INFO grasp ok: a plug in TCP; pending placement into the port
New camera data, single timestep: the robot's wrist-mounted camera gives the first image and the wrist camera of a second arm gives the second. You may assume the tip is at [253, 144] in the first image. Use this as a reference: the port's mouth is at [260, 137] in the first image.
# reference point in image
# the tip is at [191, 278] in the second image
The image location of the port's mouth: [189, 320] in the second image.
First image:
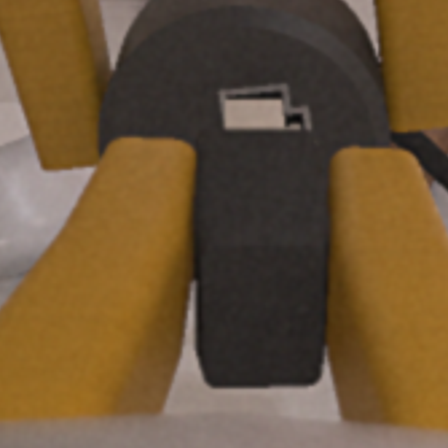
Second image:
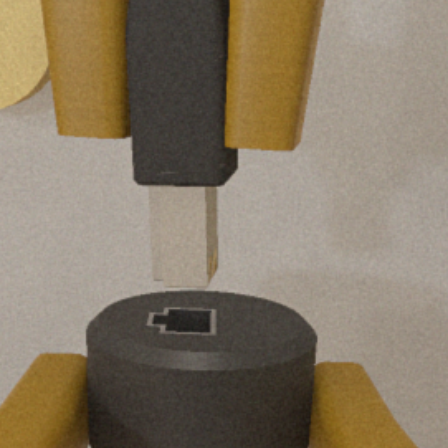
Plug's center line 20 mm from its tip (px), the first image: [257, 219]
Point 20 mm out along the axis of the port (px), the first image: [256, 208]
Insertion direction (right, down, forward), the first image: [-0.07, -0.43, 0.90]
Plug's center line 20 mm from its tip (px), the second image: [187, 142]
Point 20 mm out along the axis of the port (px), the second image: [191, 193]
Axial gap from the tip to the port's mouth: 8 mm
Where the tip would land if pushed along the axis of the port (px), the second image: [190, 325]
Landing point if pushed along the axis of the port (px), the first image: [255, 120]

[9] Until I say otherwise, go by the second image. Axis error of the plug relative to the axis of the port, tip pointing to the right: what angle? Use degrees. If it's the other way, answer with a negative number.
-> 3

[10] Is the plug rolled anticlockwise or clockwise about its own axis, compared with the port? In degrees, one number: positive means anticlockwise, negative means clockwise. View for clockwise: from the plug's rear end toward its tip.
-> -8

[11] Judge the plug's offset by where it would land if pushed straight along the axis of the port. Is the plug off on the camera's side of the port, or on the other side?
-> the camera's side
